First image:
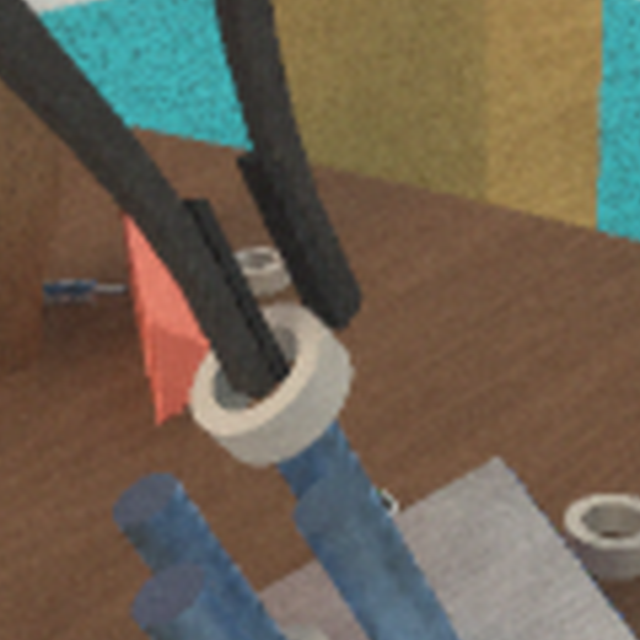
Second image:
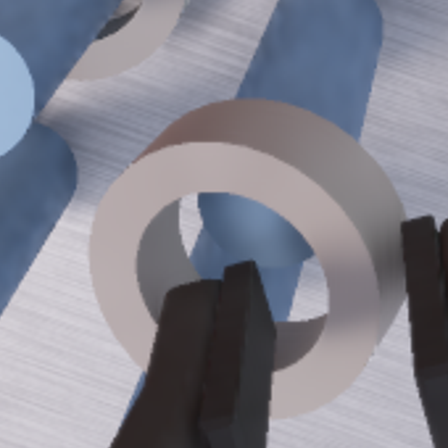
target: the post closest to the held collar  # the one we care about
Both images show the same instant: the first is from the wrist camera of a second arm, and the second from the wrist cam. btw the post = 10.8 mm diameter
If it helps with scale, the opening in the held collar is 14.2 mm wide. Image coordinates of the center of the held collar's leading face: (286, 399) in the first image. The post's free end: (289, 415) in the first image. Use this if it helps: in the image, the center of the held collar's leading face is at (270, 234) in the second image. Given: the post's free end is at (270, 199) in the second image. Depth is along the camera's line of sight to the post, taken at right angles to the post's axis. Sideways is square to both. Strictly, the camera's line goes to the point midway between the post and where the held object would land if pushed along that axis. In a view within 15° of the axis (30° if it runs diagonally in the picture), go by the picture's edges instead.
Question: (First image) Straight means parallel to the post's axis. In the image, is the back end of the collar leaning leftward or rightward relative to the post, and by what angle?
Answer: Leftward, 11°
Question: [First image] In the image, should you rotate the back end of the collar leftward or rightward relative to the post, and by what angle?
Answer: Rightward, 11°
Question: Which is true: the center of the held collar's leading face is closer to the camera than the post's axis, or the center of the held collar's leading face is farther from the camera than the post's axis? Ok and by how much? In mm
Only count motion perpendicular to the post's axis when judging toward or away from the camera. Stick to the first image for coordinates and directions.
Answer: closer, 1.4 mm
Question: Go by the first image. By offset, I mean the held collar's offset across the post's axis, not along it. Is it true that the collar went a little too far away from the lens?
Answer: No
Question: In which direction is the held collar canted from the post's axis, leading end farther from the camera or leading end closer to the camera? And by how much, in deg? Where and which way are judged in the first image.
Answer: farther, 10°
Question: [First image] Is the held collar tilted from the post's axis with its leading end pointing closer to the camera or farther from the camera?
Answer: farther
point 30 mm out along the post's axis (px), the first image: (188, 243)
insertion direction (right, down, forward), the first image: [0.40, 0.73, 0.55]
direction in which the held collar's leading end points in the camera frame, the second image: [0.39, -0.44, 0.81]
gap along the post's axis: 3.2 mm
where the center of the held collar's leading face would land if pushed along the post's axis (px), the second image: (275, 219)
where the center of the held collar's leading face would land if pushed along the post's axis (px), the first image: (296, 416)
